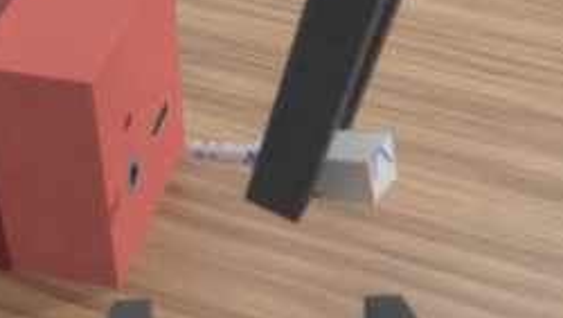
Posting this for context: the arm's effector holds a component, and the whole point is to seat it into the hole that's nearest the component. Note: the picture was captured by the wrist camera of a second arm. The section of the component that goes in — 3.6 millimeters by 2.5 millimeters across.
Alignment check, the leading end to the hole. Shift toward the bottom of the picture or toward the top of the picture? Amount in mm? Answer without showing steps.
up, 3 mm
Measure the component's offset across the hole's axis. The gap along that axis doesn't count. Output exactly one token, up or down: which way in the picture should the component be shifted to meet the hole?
up
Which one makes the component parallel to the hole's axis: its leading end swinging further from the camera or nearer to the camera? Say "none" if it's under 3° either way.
nearer
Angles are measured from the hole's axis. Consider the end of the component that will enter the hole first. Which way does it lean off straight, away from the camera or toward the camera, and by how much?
Away from the camera, 22°
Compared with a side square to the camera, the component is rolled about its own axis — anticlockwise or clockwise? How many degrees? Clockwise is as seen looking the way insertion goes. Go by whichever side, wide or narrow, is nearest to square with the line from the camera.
Hard to tell from this view: probably between 7° anticlockwise and 55° anticlockwise. A closer look or another angle would help.
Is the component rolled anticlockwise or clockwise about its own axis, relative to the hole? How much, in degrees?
Unclear from this view: somewhere between 42° clockwise and 5° anticlockwise. I'd look again from closer, or from another side.
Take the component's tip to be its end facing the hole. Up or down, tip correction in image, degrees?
Up 2°
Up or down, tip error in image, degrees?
Down 2°
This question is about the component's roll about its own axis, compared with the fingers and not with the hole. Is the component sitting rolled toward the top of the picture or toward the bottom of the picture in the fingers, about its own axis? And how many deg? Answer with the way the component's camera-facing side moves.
Hard to tell from this view: somewhere between 35° up and 13° down. I'd look again from closer, or from another side.
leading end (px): (192, 149)
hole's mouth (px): (128, 124)
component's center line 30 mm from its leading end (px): (353, 166)
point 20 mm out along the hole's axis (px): (245, 141)
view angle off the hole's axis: 73°
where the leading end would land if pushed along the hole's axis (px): (129, 139)
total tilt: 22°
